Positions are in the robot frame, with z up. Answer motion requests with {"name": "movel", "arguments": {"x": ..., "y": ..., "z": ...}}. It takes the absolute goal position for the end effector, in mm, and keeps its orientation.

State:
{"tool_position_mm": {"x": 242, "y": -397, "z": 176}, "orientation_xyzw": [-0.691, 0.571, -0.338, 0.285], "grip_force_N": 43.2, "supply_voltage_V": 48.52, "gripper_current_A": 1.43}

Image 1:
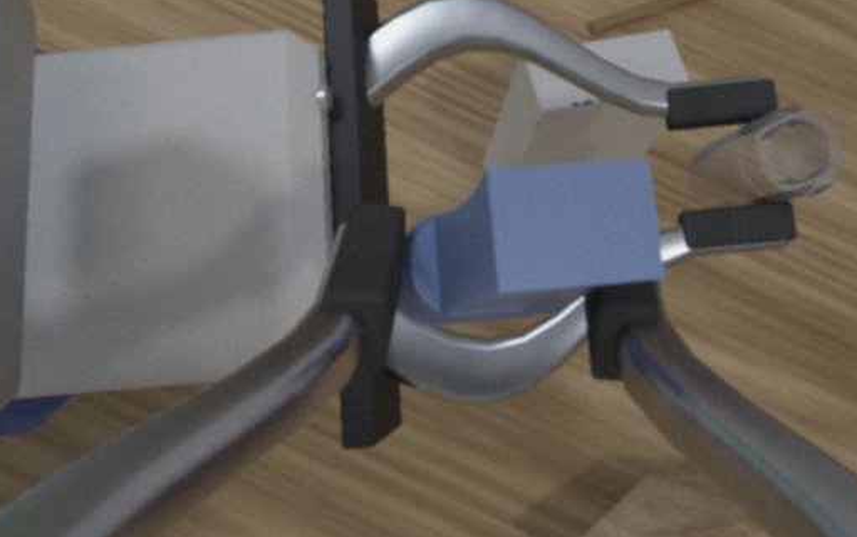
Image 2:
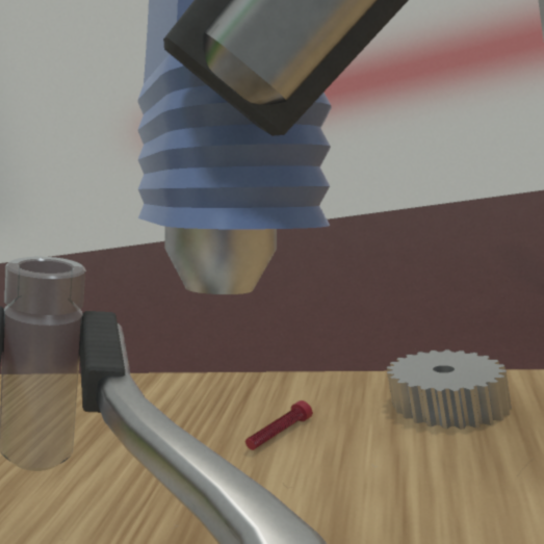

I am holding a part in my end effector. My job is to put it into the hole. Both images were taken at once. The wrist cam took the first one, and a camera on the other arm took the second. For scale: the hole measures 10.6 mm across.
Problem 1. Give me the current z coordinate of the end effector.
176 mm
